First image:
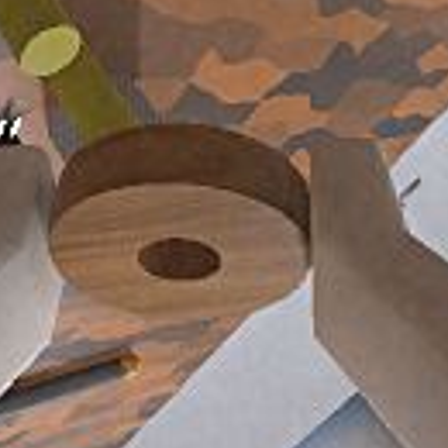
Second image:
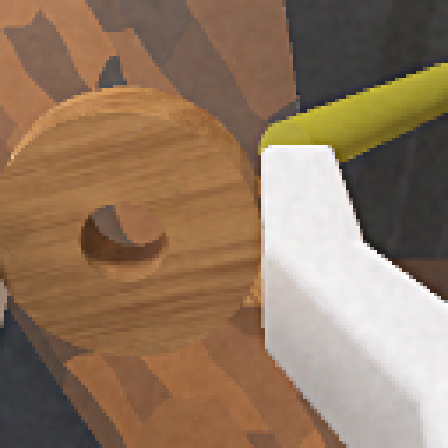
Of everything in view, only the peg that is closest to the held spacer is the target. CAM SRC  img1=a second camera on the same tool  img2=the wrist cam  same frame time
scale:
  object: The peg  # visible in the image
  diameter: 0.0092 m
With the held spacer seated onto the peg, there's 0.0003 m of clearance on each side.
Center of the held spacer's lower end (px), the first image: (183, 201)
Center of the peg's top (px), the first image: (50, 51)
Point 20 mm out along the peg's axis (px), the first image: (118, 157)
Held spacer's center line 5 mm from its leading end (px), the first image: (181, 236)
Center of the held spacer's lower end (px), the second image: (131, 209)
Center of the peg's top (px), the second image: (286, 153)
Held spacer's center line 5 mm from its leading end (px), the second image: (126, 228)
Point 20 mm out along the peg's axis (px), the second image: (205, 188)
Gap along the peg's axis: 3.0 cm
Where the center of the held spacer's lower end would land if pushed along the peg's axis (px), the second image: (265, 153)
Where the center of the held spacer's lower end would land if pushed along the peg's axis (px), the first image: (72, 37)
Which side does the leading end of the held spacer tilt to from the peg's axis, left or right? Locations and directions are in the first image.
Right
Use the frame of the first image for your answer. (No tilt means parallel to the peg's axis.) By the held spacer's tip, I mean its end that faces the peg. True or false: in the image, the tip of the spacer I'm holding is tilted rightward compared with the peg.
True
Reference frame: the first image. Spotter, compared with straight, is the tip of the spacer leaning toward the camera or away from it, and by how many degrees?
Away from the camera, 15°
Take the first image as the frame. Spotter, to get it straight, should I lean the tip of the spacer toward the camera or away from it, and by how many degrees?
Toward the camera, 15°
